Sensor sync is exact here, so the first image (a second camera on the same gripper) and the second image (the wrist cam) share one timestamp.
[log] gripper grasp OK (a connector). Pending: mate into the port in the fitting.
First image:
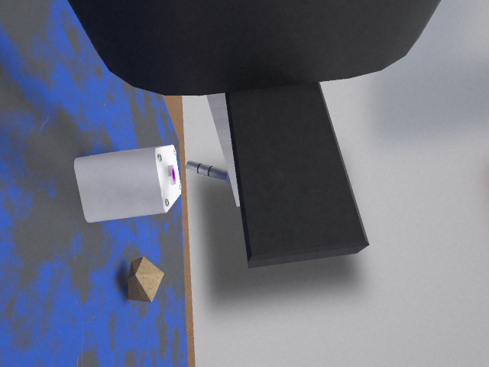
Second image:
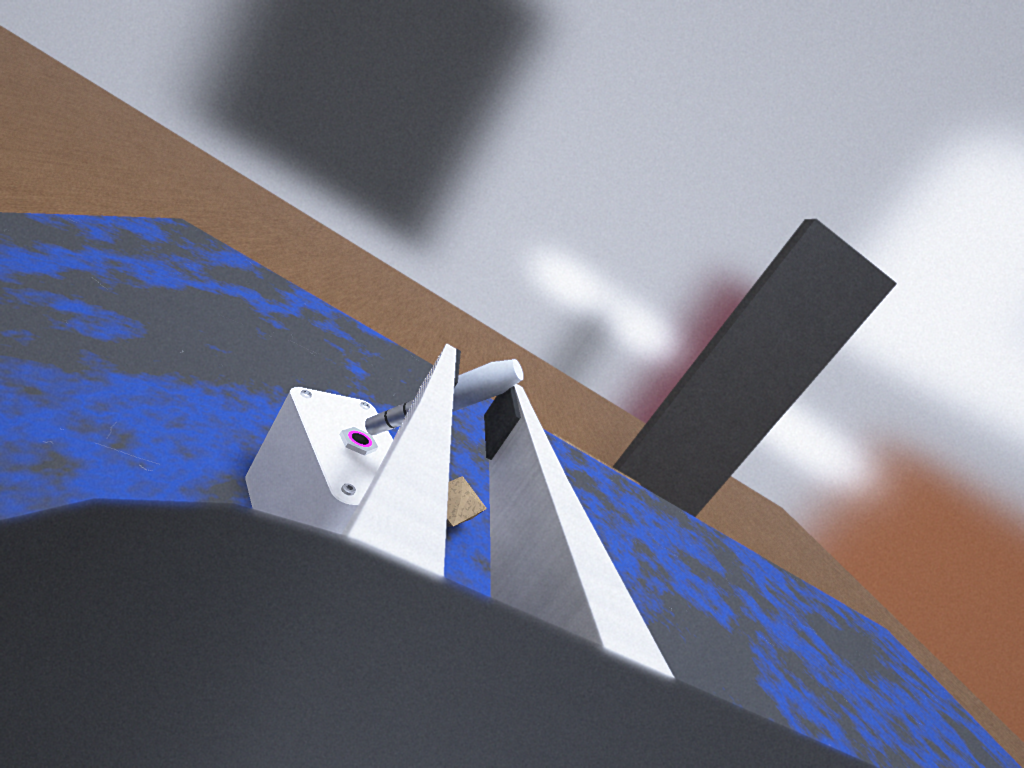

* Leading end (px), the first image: (187, 165)
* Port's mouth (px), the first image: (173, 174)
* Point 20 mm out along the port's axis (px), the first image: (205, 170)
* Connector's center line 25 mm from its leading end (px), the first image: (223, 174)
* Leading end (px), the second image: (369, 427)
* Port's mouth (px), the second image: (360, 438)
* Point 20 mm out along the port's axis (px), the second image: (386, 394)
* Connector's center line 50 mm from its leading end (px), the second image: (499, 376)
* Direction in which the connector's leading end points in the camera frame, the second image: [-0.88, 0.33, 0.34]
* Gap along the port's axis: 11.0 mm
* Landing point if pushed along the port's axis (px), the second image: (354, 452)
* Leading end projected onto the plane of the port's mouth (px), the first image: (169, 167)
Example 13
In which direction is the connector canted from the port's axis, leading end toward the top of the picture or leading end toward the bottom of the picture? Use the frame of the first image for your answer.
Up
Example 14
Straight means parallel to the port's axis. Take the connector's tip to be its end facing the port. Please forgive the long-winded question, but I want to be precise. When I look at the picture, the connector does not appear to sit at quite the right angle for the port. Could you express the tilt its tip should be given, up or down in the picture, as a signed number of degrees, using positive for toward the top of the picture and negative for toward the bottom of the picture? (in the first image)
-18°
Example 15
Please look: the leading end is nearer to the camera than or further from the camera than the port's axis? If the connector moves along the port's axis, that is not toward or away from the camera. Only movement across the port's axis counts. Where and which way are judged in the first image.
Nearer
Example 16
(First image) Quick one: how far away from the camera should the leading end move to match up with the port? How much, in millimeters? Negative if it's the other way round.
9.0
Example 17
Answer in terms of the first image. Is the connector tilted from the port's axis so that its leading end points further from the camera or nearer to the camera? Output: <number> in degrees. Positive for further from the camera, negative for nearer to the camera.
30
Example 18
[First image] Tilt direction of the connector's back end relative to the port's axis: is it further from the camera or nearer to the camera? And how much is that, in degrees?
Nearer, 30°
